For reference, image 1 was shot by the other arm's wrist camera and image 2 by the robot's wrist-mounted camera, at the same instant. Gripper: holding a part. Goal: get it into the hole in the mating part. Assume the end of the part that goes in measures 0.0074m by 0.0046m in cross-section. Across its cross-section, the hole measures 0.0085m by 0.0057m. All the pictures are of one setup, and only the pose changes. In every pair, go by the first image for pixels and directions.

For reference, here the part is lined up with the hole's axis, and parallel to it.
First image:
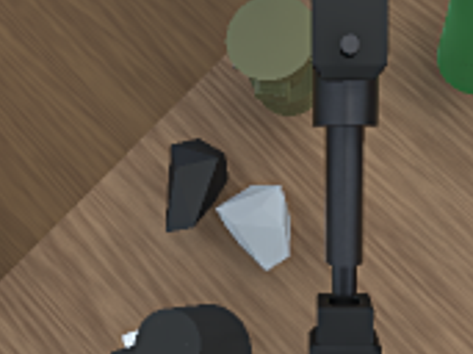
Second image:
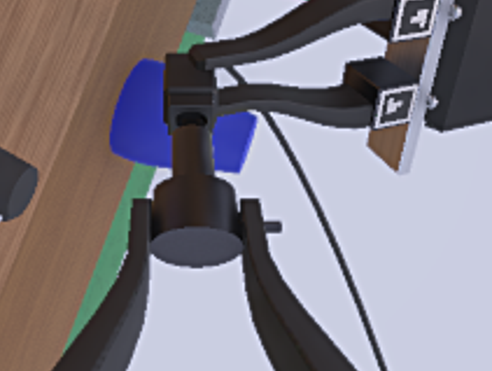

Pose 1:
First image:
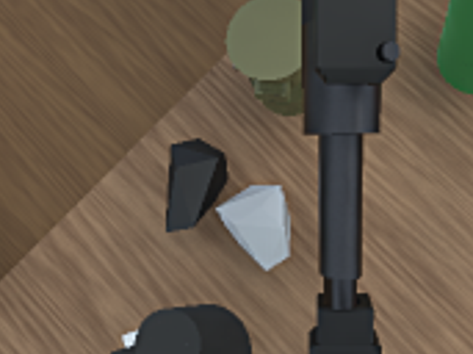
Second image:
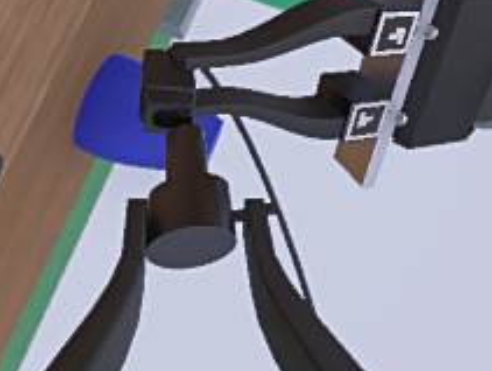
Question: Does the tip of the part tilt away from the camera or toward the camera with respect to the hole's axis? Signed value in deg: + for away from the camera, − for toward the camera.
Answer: 0.0
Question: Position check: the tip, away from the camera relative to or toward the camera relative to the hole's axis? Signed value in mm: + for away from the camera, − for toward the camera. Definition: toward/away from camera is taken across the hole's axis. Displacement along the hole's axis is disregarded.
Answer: -4.8
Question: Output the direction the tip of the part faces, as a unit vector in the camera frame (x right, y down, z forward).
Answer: [0.00, 0.98, 0.19]
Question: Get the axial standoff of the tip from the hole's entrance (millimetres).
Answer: 0.2 mm

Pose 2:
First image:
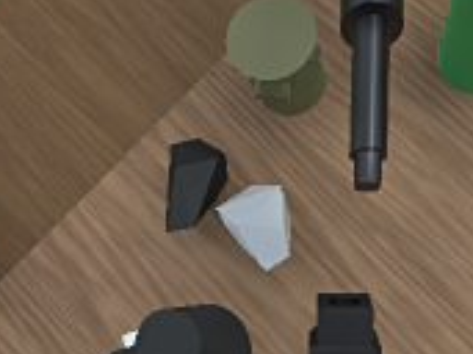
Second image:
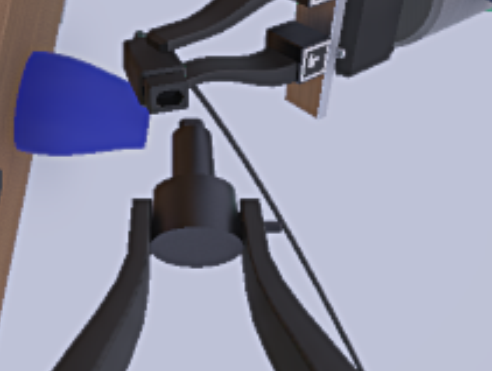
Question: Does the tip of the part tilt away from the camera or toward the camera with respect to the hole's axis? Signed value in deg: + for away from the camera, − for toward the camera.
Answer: -17.3
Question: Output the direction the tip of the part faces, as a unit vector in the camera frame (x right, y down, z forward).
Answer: [-0.03, 0.99, -0.11]
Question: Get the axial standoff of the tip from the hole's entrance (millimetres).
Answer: 20.7 mm

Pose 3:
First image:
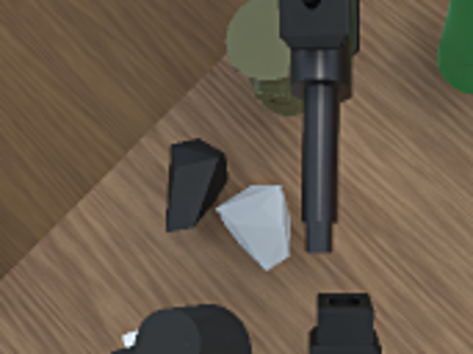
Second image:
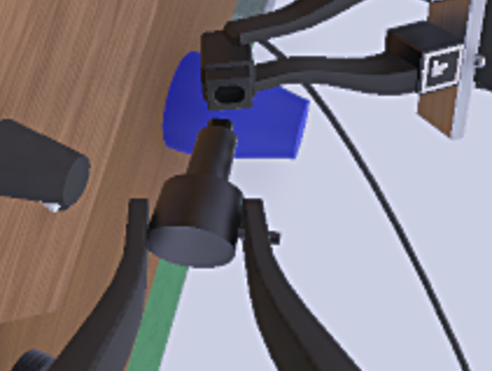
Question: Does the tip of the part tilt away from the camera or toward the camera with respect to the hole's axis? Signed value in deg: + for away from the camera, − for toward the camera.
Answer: -9.3
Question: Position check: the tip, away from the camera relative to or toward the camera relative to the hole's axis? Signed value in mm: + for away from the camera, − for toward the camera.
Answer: 2.9
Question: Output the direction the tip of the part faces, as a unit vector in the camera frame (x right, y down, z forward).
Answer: [-0.01, 1.00, 0.03]
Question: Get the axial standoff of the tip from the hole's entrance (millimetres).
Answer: 8.4 mm

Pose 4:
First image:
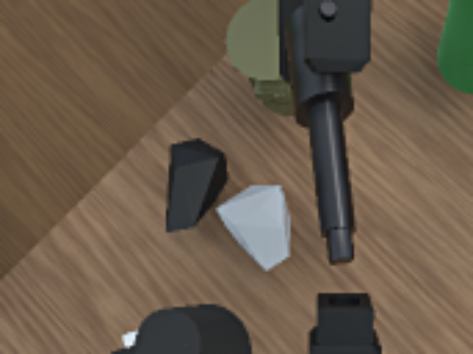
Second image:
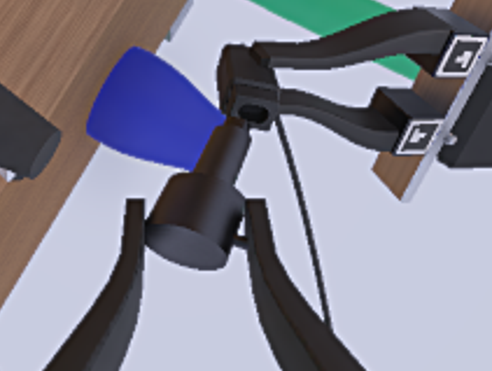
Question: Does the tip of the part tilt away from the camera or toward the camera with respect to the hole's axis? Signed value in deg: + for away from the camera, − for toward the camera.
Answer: -18.1
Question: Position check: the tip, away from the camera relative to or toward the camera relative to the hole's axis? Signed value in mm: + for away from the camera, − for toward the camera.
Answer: 5.1
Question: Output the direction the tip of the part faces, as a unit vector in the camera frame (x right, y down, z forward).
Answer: [0.11, 0.99, -0.13]
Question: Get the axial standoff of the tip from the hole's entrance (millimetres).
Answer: 6.5 mm
